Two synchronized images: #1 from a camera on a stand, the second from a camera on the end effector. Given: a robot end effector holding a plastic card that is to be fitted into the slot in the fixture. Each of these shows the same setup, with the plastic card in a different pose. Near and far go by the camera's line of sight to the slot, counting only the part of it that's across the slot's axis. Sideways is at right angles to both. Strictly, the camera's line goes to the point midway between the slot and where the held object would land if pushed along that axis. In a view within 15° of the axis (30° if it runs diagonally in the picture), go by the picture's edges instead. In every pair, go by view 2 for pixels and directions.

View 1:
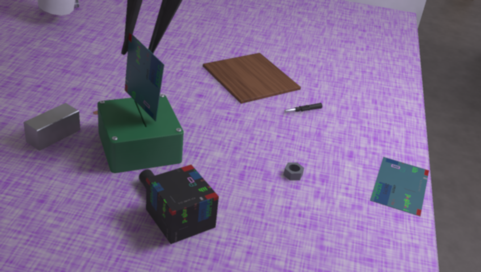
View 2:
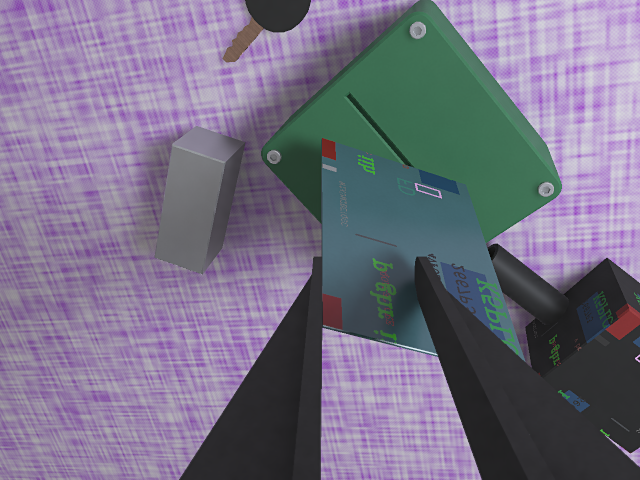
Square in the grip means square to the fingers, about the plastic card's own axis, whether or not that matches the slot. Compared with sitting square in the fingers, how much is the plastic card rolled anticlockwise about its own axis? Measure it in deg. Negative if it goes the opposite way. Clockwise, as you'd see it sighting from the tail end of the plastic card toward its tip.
-20

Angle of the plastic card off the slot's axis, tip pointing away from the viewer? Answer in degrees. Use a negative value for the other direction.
-9

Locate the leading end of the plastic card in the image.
[395, 162]

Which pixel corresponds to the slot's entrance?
[397, 154]

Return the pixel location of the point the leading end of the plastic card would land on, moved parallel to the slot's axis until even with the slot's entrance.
[397, 153]

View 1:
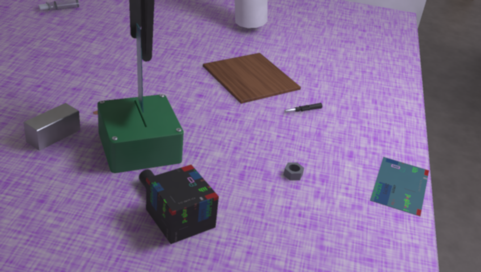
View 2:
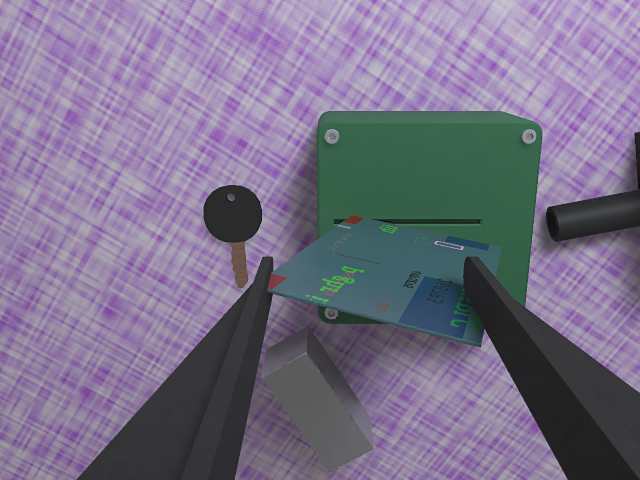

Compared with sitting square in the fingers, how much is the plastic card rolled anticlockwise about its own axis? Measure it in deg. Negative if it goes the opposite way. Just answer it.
-8

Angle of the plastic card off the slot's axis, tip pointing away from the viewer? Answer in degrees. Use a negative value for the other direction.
11

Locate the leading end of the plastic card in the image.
[424, 231]

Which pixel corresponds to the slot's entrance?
[407, 222]

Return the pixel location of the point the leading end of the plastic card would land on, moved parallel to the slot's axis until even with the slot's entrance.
[419, 223]

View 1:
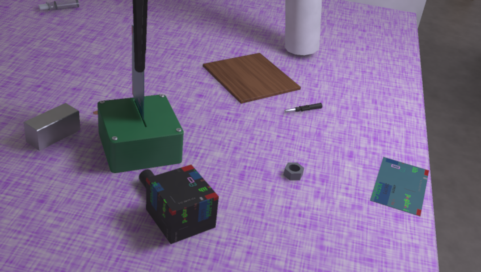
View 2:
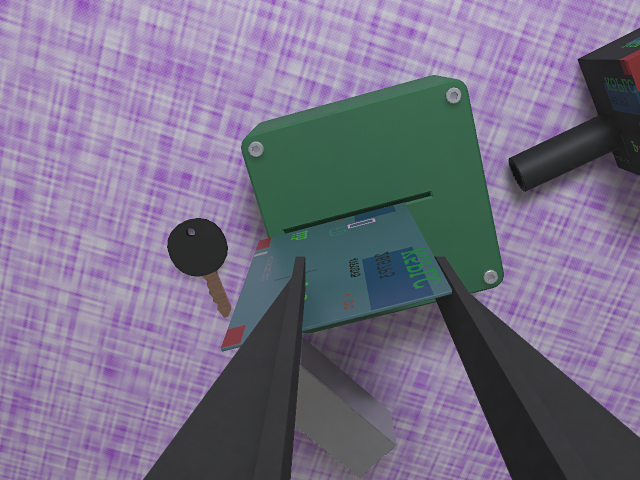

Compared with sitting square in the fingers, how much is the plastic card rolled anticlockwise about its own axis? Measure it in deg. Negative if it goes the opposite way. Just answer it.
15

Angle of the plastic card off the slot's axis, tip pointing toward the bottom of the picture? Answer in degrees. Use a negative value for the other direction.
0

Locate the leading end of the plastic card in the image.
[331, 222]

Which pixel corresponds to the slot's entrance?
[356, 213]

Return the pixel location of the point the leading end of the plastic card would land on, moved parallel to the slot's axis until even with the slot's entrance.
[331, 221]
